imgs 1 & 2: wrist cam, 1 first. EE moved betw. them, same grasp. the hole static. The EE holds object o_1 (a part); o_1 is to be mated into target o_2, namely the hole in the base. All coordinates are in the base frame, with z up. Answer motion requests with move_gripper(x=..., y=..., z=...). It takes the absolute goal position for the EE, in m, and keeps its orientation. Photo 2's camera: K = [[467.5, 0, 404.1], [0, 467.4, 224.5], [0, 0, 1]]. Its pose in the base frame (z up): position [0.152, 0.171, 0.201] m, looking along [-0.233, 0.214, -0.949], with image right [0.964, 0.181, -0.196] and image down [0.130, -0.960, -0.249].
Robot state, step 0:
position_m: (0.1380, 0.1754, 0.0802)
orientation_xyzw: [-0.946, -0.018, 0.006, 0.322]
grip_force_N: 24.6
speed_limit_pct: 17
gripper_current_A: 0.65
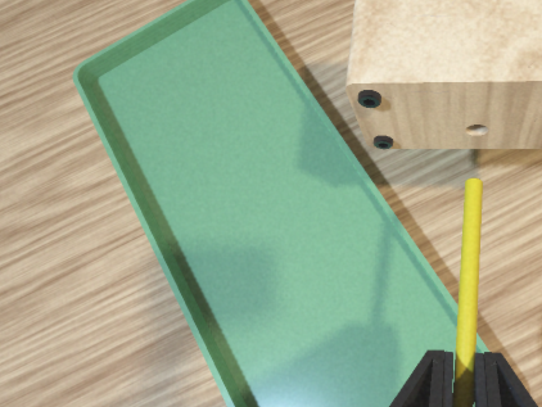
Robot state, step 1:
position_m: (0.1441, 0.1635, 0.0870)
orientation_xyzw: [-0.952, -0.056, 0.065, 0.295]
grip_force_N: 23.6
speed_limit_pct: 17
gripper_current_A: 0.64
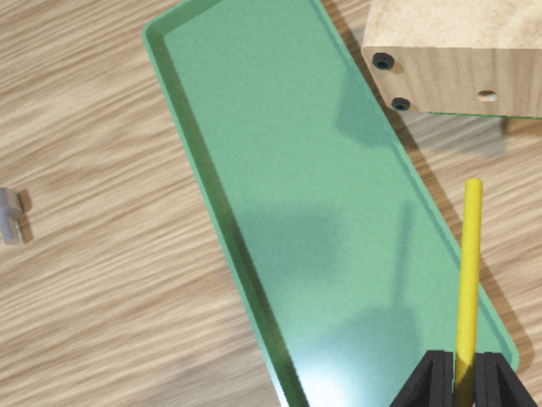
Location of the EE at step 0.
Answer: (0.1380, 0.1754, 0.0802)
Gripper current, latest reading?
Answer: 0.64 A
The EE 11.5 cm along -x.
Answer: move_gripper(x=0.0291, y=0.1635, z=0.0870)
